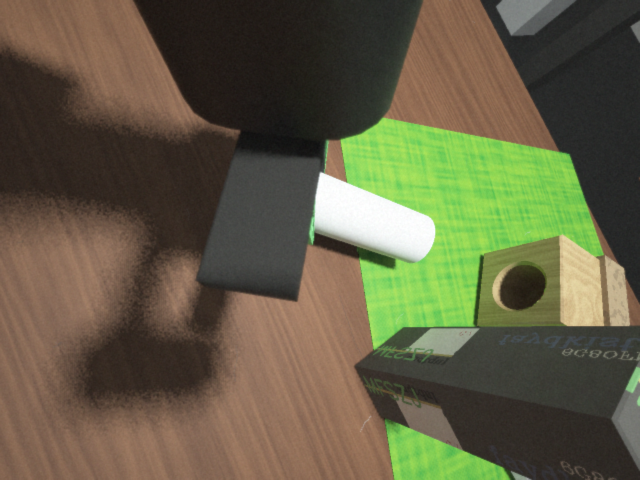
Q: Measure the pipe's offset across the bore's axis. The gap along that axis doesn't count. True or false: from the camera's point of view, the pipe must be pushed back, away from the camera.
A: False
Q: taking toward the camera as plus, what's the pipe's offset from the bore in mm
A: -7 mm
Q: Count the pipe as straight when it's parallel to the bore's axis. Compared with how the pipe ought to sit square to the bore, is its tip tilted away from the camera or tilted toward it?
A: Away from the camera
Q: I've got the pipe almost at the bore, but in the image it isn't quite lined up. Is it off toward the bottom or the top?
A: bottom
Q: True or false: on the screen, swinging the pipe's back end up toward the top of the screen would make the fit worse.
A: False
